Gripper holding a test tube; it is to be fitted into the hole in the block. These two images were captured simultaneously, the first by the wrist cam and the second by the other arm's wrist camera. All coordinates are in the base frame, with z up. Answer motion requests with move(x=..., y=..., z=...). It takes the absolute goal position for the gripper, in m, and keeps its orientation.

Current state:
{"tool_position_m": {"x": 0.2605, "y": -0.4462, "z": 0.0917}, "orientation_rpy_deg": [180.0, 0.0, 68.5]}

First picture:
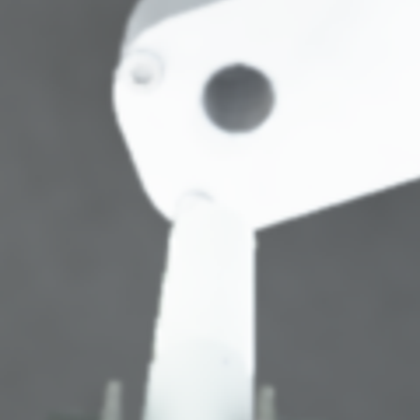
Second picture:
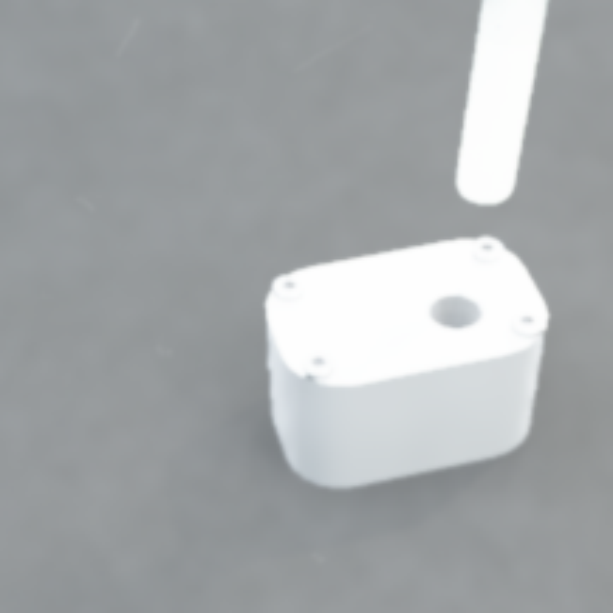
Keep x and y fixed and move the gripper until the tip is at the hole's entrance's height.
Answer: move(x=0.2605, y=-0.4462, z=0.0717)

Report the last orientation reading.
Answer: [180.0, 0.0, 68.5]
